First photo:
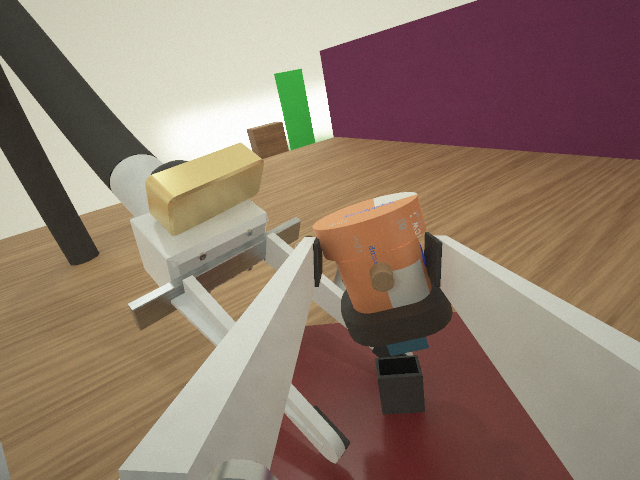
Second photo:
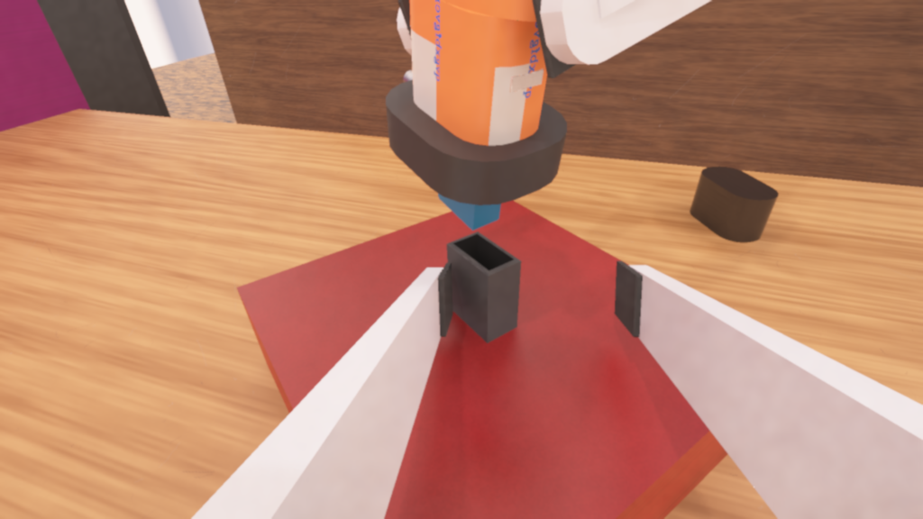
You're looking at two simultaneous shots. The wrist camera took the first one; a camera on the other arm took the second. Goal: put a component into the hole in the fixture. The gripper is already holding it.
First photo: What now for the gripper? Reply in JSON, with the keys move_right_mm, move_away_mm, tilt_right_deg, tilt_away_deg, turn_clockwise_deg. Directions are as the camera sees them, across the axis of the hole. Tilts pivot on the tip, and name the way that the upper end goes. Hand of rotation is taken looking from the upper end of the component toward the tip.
{"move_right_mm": -5.8, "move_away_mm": -1.5, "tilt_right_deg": 10, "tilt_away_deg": -2, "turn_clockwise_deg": 0}
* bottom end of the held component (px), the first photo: [408, 345]
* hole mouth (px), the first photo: [397, 365]
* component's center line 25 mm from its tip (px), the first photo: [394, 303]
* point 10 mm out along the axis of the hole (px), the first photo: [396, 351]
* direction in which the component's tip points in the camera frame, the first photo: [0.35, 0.87, 0.35]
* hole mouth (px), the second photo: [482, 251]
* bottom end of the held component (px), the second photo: [467, 209]
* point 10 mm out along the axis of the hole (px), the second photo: [482, 222]
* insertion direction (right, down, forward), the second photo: [0.02, 0.82, 0.57]
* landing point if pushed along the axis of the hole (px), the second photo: [468, 243]
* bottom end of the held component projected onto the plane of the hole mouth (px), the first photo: [409, 363]
